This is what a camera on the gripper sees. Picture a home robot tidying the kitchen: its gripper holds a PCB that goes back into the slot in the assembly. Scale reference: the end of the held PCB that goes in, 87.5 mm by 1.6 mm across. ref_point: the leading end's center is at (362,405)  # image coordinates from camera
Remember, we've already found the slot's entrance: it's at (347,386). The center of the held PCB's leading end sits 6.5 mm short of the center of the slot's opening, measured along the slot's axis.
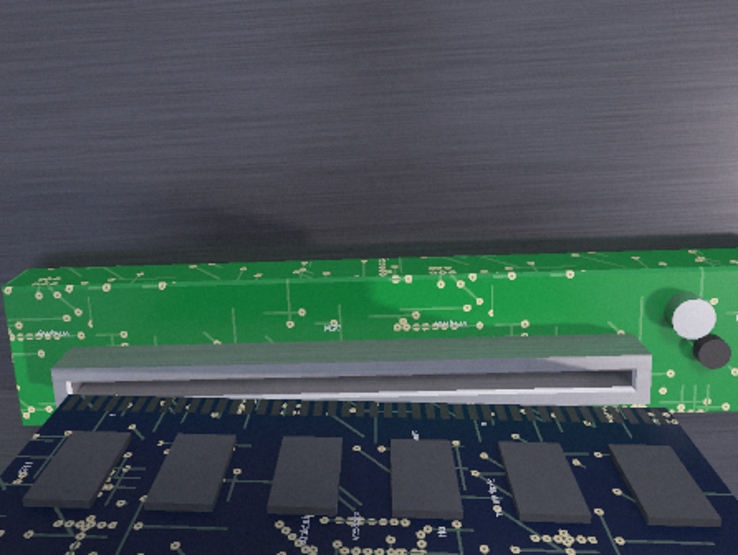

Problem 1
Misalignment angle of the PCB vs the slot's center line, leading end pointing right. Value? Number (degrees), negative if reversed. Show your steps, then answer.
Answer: Leading end at (362,405)
20 mm back along its center line: (358,507)
If it were straight, that would be at (359,506)
The difference has a component of 1.3 px left
At about 8.68 px/mm, that's 1.3 / 8.68 = 0.1 mm
Its back end leans asin(0.1 / 20) = 0° that way
Answer: 0
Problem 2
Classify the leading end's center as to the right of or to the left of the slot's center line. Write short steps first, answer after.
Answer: Leading end at (362,405), slot at (347,386)
Gap along the axis ≈ 6.5 mm
Pushed straight in, it lands at (362,380)
Its miss has a component of 15.4 px right
Scale that way ≈ 6.36 px/mm
Offset = 15.4 / 6.36 = 2.4 mm
Answer: right
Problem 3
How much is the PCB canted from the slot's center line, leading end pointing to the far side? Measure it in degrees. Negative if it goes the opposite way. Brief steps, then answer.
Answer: If it were straight, the PCB would be seen about 33° from end-on
It's seen about 33° from end-on
Its back end leans 33 - 33 = 0°
Answer: 0
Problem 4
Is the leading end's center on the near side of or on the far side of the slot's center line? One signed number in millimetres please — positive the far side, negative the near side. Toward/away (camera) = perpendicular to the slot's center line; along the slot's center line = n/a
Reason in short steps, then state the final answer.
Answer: Leading end at (362,405), slot at (347,386)
Gap along the axis ≈ 6.5 mm
Pushed straight in, it lands at (362,380)
Its miss has a component of 6.3 px to the near side
Scale that way ≈ 5.82 px/mm
Offset = 6.3 / 5.82 = 1.1 mm
Answer: -1.1
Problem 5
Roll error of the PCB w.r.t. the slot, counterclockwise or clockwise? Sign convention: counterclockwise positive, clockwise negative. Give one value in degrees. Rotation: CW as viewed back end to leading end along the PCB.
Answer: -2
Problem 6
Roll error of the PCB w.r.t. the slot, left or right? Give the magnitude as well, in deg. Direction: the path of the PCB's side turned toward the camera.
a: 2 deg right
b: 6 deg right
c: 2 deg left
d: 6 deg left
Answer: a
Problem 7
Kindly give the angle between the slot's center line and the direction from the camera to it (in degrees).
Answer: 31
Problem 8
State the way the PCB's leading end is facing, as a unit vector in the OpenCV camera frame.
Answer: [0.04, -0.19, 0.98]
